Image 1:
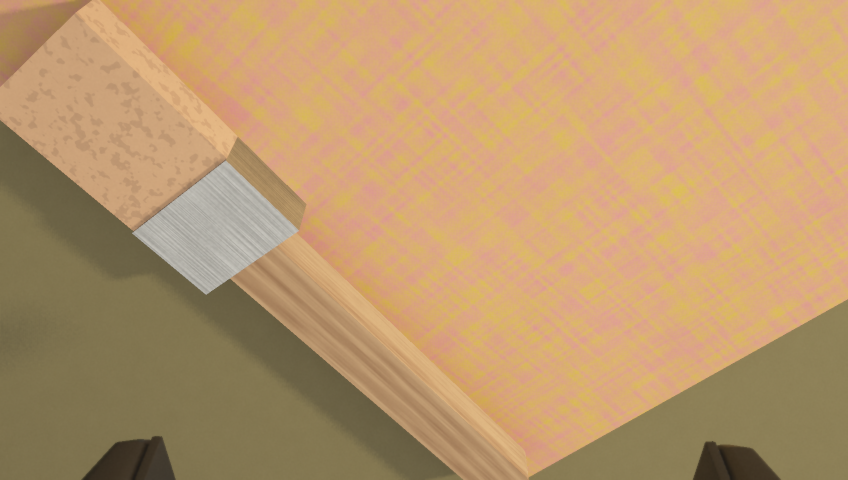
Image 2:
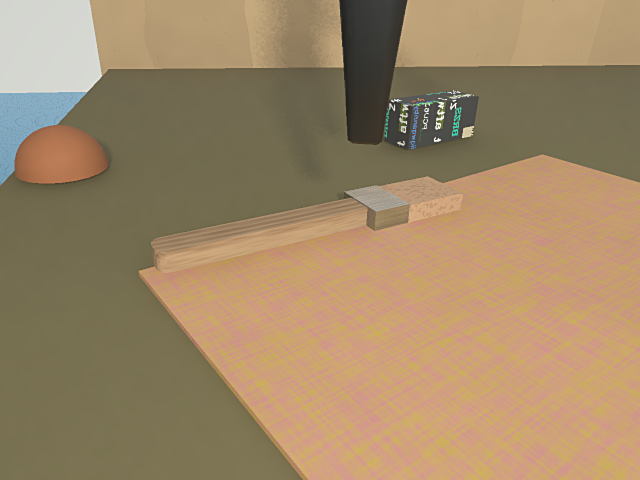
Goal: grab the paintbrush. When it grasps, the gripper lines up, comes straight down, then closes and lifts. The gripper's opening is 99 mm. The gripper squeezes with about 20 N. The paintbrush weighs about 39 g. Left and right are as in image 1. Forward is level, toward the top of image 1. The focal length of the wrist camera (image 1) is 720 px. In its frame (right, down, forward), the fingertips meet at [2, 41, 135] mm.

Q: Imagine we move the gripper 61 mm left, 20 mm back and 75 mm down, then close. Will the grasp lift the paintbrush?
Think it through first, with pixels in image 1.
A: Open fingertips: [54, 291] and [394, 293]
Their height above the table: 6 mm
Way in: clear.
The fingers overlap it by 7 mm from their tips.
Width at the pads: 36 mm
Once gripped, the pads press on it head-on.
Weight: about 39 g
Center of mass: [286, 276], 6 mm horizontally from the middle of where it's gripped
The pads can hold that.
Answer: Yes.

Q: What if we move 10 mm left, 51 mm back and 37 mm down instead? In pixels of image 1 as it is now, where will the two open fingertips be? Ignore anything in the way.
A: [213, 468] and [579, 471]

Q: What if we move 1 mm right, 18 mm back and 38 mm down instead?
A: [236, 378] and [638, 382]

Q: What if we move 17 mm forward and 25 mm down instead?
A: [191, 303] and [677, 306]

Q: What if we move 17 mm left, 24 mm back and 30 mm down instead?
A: [157, 421] and [566, 425]
